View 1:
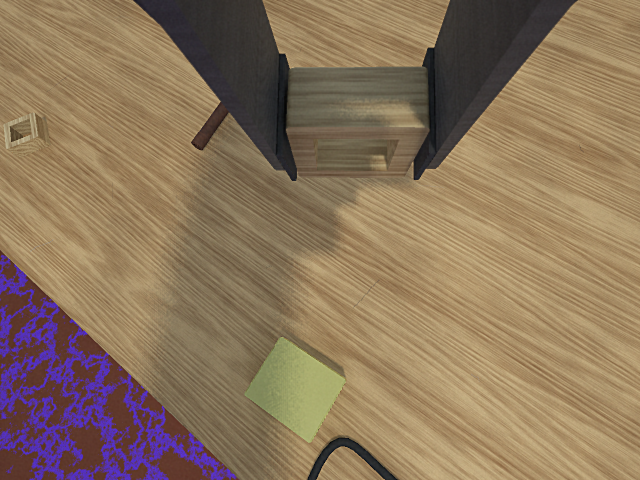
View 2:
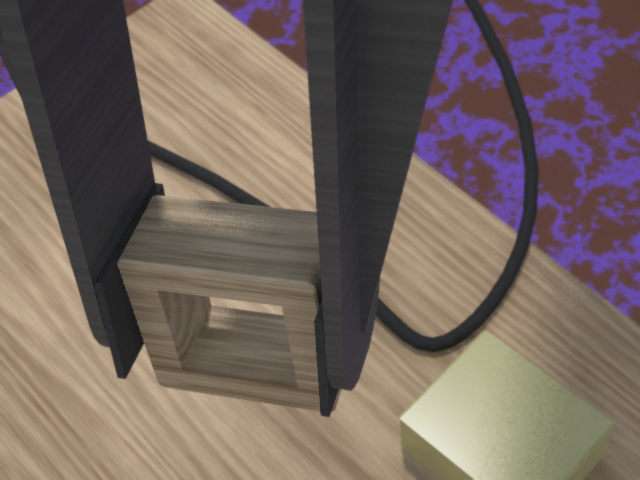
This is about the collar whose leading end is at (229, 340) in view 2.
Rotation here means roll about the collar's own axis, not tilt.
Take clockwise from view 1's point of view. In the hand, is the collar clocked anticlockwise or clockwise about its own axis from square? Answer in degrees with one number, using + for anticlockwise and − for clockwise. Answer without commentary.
-3
